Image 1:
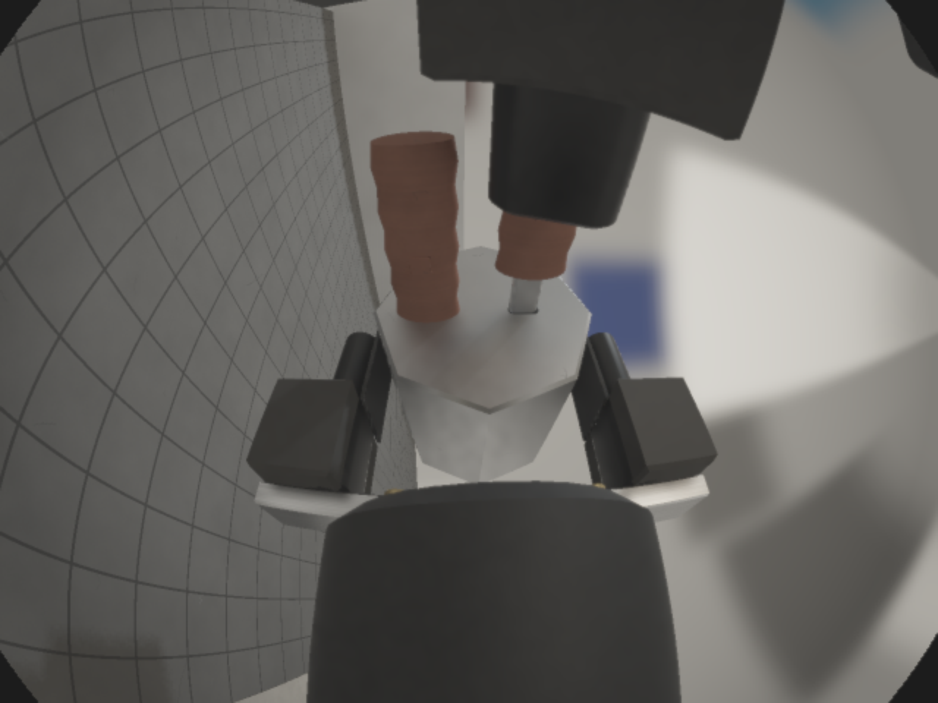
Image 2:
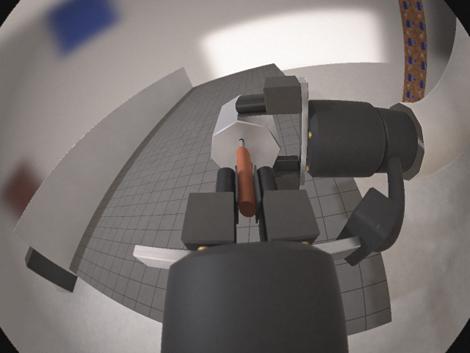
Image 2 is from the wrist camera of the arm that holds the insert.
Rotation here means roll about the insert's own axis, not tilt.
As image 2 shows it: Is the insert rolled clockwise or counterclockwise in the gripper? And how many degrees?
counterclockwise, 13°
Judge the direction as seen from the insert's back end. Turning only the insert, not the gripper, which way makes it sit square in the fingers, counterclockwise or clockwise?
clockwise
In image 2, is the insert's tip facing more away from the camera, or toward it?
away
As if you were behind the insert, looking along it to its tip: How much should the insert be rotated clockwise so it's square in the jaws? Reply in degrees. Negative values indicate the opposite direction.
13
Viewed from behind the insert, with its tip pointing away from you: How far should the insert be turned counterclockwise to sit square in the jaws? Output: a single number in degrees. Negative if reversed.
-13
